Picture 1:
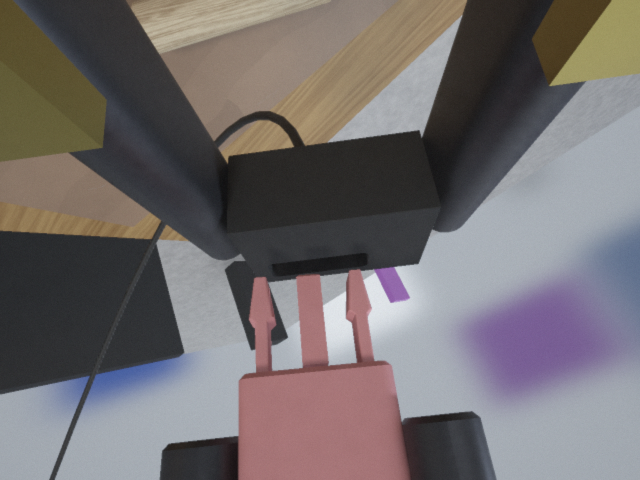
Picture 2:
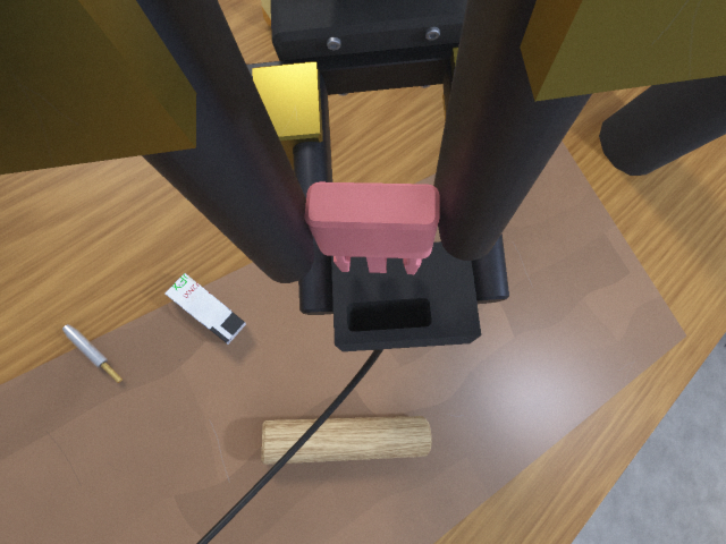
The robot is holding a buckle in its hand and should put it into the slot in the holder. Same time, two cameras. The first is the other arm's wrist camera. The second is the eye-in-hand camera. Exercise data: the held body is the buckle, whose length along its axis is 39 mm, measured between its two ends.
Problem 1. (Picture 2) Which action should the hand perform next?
Twist the buckle 6.7° counterclockwise, as seen from its rear end. Shift the buckle 2.7 mm right and 14.6 mm down in the image. Then push it straight in.
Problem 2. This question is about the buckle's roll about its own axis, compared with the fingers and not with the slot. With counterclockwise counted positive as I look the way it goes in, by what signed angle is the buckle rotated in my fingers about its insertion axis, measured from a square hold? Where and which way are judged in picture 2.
-9.7°
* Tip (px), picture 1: (307, 280)
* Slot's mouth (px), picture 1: (318, 265)
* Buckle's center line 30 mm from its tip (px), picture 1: (321, 437)
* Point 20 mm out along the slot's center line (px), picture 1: (326, 342)
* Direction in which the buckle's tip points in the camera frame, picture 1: [-0.10, -0.89, 0.45]
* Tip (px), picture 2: (378, 260)
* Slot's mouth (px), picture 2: (388, 314)
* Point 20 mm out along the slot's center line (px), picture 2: (387, 300)
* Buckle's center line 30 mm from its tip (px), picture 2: (373, 221)
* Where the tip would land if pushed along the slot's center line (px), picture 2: (379, 269)
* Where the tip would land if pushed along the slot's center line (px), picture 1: (304, 242)
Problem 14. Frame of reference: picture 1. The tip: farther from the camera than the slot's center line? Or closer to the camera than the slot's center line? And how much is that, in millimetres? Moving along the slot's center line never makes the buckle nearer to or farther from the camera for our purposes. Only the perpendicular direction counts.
Closer, 14.6 mm
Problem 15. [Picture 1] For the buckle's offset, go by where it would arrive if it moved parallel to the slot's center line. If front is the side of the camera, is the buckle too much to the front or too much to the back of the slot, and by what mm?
Too much to the front, 14.6 mm.
